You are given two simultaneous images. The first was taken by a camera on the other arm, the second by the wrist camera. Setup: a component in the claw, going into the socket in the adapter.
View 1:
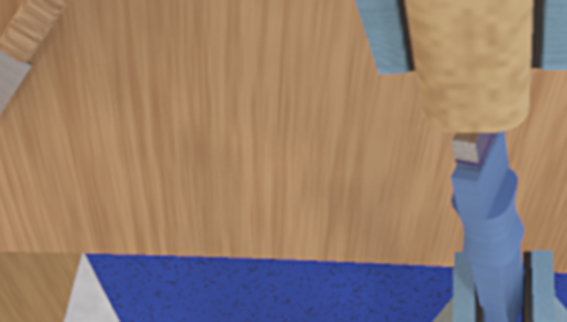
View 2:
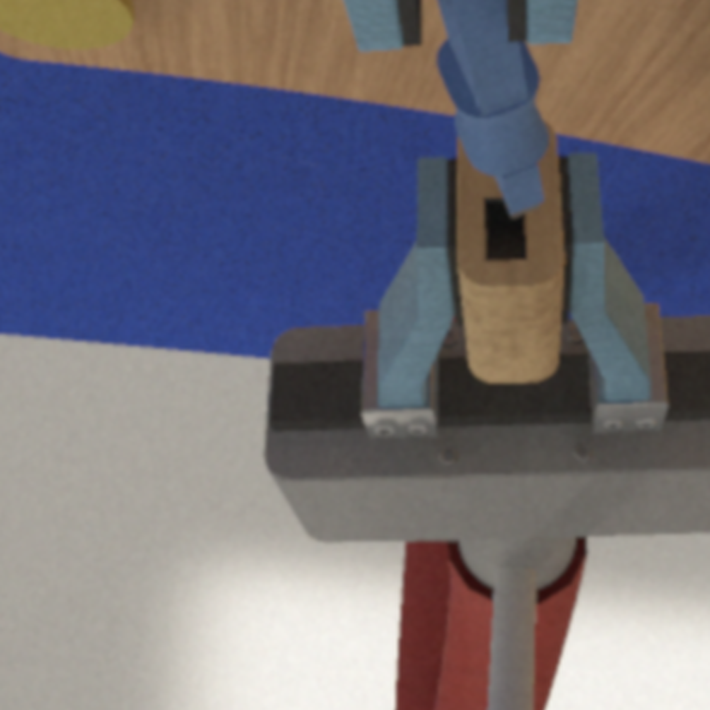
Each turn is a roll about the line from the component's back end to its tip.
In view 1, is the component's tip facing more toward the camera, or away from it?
Toward
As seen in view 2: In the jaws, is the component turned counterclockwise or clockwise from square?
Counterclockwise
